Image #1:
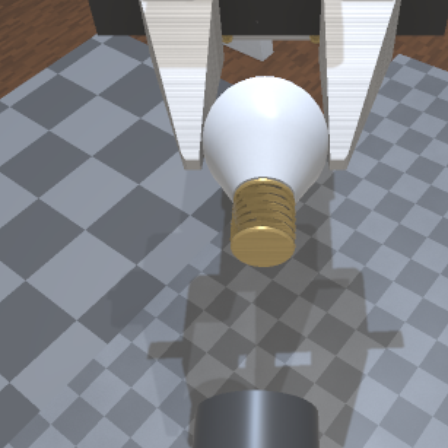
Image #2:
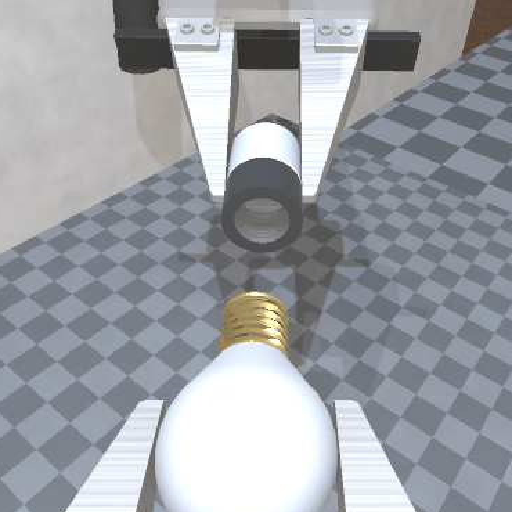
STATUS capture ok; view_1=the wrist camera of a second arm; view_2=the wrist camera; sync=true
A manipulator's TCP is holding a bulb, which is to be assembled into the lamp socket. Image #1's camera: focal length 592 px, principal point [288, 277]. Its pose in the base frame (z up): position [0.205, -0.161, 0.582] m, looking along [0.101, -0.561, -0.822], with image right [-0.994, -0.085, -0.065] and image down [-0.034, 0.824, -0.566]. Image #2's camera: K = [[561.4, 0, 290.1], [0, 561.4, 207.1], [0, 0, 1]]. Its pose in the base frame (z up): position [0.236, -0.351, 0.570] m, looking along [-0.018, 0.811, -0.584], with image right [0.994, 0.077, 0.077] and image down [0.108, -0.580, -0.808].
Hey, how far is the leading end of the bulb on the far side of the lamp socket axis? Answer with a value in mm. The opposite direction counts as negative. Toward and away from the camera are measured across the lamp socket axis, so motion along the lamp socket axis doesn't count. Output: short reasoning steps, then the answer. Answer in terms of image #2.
Image #2: leading end at [255, 313], lamp socket at [262, 221]
Image #1: leading end at [262, 249], lamp socket at [257, 414]
Let g be the gap along the axis, d the offset away from image #2's camera, and s the offset to the right in image #2
s ≈ -0.3 mm
In image #2 it looks 23.7 mm out along the axis: 0.6 g + 0.8 d = 23.7
In image #1 it looks 40.6 mm out along the axis: 0.94 g - 0.35 d - 0.04 s = 40.6
Solving: g = 42.4 mm, d = -2.2 mm
Final answer: -2.2
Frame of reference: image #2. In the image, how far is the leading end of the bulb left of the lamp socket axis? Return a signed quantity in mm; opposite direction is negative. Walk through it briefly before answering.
Leading end at [255, 313], lamp socket at [262, 221]
Gap along the axis ≈ 42.6 mm
Pushed straight in, it lands at [261, 215]
Its miss has a component of 1.0 px left
Scale that way ≈ 3.13 px/mm
Offset = 1.0 / 3.13 = 0.3 mm
Final answer: 0.3
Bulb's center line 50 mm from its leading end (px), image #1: [266, 115]
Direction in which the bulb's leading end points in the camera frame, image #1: [0.00, 0.83, -0.56]
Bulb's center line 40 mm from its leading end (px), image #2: [246, 460]
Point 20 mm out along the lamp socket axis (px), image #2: [259, 261]
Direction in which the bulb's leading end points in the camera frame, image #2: [-0.01, -0.58, 0.82]
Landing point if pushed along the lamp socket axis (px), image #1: [257, 411]
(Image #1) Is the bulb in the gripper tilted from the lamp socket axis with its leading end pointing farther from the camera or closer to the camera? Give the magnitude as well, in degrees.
0°
